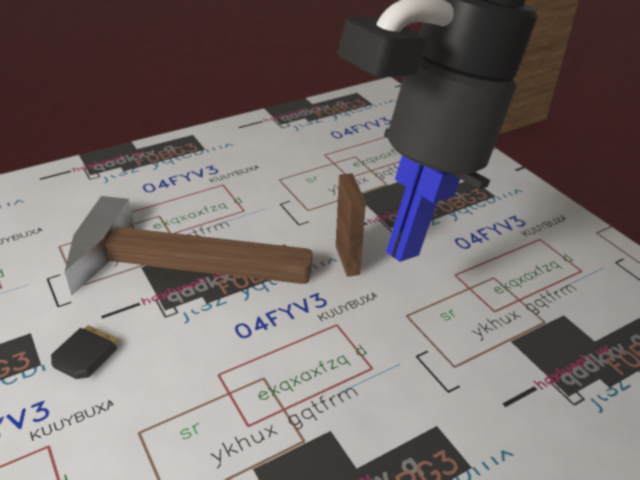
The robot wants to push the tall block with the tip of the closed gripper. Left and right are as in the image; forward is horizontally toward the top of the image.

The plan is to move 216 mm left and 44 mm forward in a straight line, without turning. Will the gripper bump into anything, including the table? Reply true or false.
false
